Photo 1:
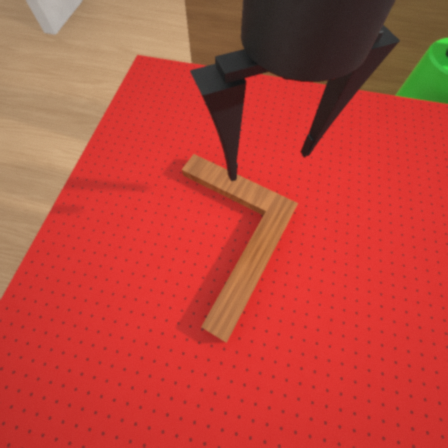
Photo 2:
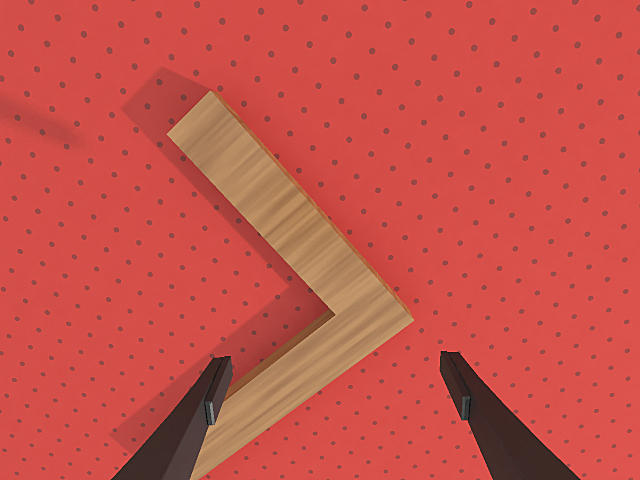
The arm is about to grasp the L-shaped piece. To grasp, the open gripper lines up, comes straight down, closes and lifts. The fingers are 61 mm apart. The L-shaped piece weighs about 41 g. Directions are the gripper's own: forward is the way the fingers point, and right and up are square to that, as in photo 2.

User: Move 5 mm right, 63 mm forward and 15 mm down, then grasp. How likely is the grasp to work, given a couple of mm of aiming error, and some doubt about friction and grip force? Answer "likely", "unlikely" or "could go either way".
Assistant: could go either way

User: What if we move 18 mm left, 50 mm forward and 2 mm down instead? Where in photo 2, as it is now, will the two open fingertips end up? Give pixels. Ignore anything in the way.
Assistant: [216, 300] and [363, 296]

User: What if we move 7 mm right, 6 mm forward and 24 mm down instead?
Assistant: [265, 416] and [453, 413]

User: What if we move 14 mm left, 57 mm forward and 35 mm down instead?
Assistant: [236, 361] and [372, 358]

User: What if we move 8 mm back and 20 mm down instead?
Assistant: [232, 441] and [444, 437]

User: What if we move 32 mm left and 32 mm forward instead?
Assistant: [166, 317] and [329, 313]

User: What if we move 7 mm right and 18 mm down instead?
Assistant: [259, 416] and [459, 412]
